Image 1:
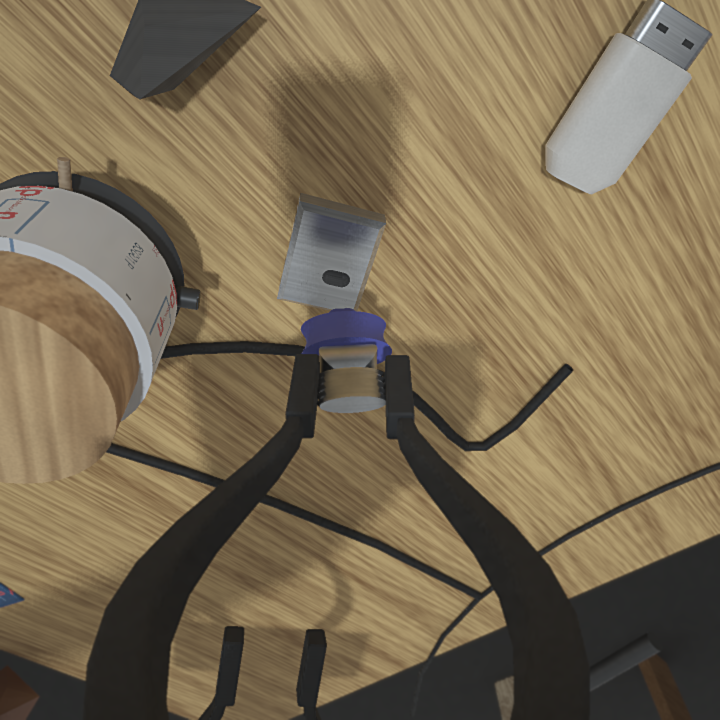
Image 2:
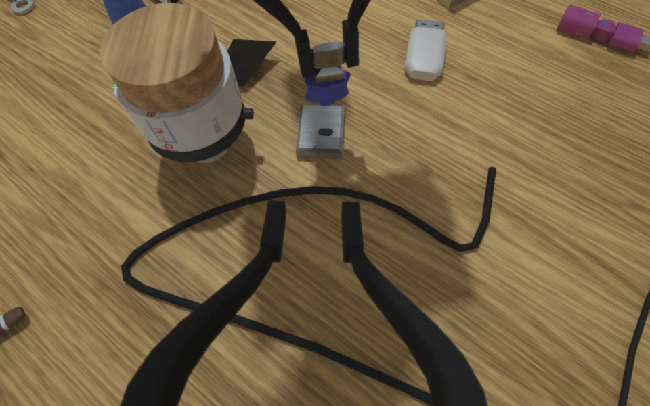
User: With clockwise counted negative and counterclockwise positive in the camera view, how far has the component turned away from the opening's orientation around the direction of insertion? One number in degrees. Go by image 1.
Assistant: +15.7°
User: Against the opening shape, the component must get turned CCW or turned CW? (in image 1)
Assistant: CW
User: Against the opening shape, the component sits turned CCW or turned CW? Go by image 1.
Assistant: CCW
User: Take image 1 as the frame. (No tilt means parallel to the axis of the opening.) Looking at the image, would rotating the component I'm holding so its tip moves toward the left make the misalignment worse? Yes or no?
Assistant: Yes
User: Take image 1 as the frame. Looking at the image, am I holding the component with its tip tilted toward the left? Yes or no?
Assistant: Yes
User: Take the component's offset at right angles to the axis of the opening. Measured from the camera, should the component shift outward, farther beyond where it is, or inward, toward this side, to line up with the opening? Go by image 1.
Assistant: Outward
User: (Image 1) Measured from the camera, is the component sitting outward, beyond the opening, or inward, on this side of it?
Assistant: Inward
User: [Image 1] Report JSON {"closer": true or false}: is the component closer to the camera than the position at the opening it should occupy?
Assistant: {"closer": true}
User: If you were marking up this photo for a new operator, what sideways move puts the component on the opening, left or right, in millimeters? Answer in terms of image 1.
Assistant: Left, 2 mm
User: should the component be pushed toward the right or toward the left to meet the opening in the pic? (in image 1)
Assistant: toward the left
